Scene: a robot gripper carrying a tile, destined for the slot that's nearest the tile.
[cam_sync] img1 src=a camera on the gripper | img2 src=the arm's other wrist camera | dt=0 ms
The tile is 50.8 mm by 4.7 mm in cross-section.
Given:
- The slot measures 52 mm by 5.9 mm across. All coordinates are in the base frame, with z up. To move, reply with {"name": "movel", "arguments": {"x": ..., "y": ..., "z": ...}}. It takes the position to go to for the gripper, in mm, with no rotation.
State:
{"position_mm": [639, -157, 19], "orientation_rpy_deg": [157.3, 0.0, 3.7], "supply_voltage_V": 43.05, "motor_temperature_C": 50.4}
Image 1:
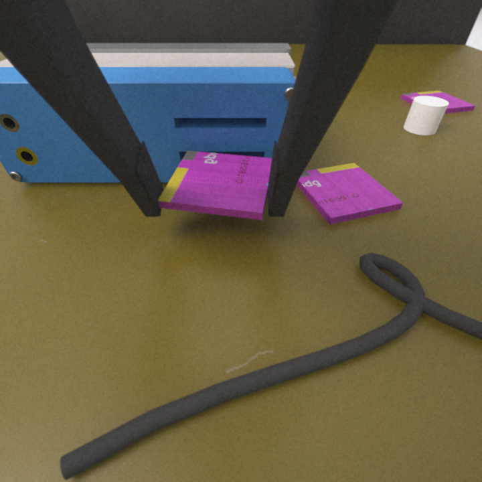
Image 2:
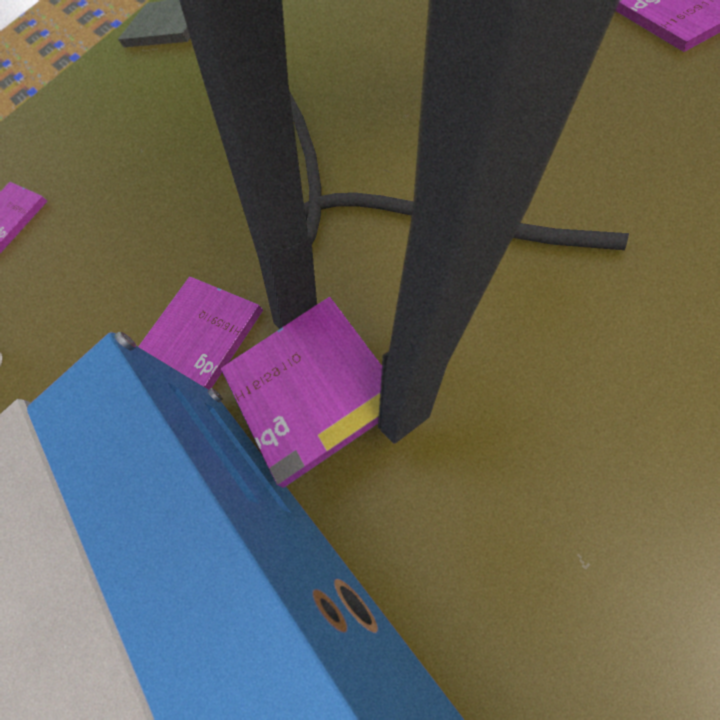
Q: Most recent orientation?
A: [157.3, 0.0, 3.7]
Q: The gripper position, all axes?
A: [639, -157, 19]
